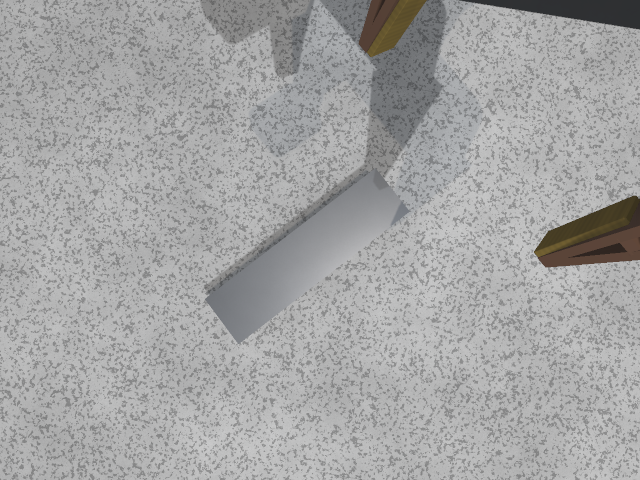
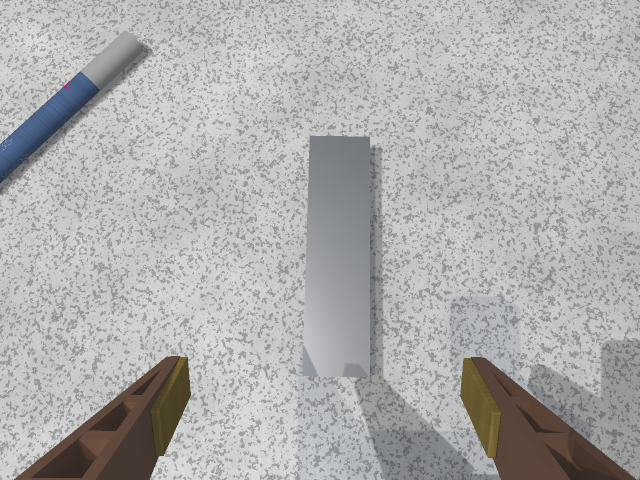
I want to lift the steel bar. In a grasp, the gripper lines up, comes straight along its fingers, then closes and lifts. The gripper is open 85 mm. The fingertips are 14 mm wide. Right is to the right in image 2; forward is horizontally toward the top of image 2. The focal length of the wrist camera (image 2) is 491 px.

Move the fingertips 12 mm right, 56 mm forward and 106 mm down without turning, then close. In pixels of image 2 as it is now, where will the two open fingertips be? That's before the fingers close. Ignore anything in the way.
(268, 264) and (423, 264)

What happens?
The fingers miss it, and close on air.

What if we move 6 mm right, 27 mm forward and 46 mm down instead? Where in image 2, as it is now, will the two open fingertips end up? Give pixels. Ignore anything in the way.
(237, 304) and (440, 304)

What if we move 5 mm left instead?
(175, 375) and (446, 376)

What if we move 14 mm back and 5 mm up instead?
(182, 424) and (468, 425)
